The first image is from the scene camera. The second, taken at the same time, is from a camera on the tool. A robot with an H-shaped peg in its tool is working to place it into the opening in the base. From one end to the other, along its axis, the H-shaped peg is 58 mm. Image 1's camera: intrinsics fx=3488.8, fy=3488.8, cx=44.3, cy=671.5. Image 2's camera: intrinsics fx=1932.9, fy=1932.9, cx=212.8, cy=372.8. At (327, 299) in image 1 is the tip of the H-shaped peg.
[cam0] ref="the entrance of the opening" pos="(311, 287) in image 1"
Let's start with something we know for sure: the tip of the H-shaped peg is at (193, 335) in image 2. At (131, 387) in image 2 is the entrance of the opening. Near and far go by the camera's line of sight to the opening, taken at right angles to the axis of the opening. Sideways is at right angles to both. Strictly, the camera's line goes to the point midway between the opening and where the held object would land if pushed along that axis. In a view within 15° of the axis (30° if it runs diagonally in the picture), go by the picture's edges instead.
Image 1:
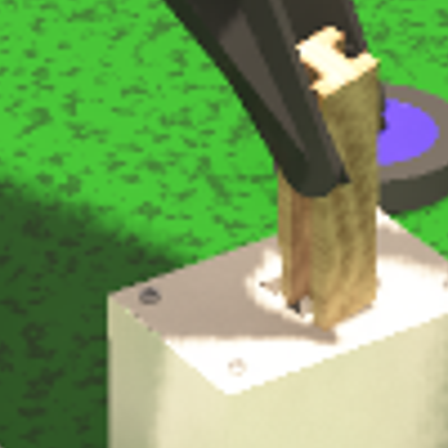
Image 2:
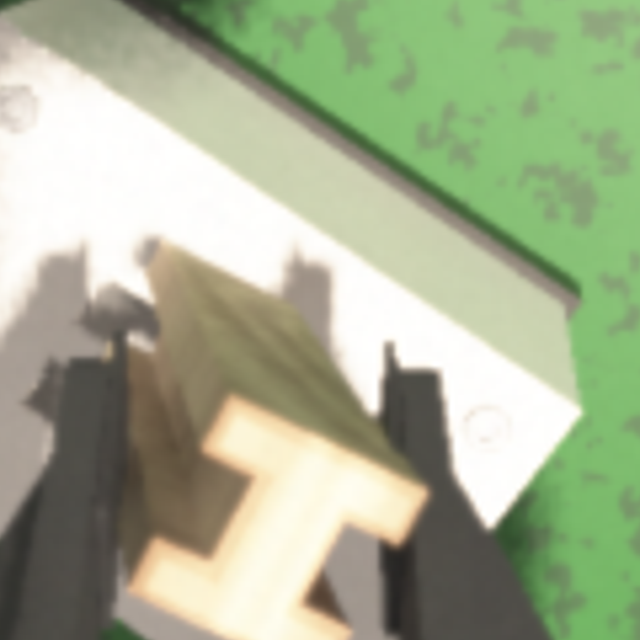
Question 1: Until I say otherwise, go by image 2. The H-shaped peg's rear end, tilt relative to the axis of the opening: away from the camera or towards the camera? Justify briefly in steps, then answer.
Tip at (193, 335)
50 mm back along its center line: (262, 505)
If it were straight, that would be at (71, 554)
The difference has a component of 130.4 px towards the camera
At about 15.83 px/mm, that's 130.4 / 15.83 = 8.2 mm
Its rear end leans asin(8.2 / 50) = 9° that way, so its tip points away from the camera
=> Towards
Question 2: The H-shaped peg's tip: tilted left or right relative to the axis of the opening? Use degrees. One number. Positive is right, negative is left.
-9
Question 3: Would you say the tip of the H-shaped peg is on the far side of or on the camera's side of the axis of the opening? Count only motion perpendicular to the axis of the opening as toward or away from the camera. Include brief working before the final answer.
Image 2: tip at (193, 335), opening at (131, 387)
Image 1: tip at (327, 299), opening at (311, 287)
Let g be the gap along the axis, d the offset away from image 2's camera, and s the offset to the right in image 2
s ≈ 2.3 mm
In image 2 it looks -6.4 mm out along the axis: 0.33 g + 0.94 d - 0.02 s = -6.4
In image 1 it looks -2.2 mm out along the axis: 0.85 g + 0.41 d - 0.34 s = -2.2
Solving: g = 1.9 mm, d = -7.4 mm
=> Camera's side
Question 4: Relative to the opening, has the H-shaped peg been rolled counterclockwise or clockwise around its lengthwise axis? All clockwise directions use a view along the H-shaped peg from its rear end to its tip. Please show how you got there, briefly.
Across its tip, its midline runs from (164, 392) to (223, 278)
Matched to the opening, that would run from (158, 389) to (229, 281)
So it's rolled about 6° counterclockwise
=> Counterclockwise
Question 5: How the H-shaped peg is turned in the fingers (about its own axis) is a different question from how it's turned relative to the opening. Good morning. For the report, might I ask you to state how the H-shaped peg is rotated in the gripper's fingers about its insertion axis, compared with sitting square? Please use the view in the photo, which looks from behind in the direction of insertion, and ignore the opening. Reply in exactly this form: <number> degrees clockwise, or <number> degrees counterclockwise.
26 degrees clockwise
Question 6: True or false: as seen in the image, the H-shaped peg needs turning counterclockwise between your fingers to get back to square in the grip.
True
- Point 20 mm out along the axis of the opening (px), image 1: (313, 192)
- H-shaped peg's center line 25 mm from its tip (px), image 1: (327, 199)
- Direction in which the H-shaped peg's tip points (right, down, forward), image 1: [0.06, 0.62, 0.78]
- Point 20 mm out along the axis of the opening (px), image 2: (85, 462)
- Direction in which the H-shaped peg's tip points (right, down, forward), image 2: [-0.09, -0.22, 0.97]
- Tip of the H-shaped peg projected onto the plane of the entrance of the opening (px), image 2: (197, 329)
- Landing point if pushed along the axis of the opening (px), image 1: (327, 308)
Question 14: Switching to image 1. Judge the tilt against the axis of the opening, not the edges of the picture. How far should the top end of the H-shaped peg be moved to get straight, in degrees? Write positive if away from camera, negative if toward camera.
+13°
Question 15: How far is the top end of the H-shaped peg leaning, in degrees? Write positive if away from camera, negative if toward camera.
-13°
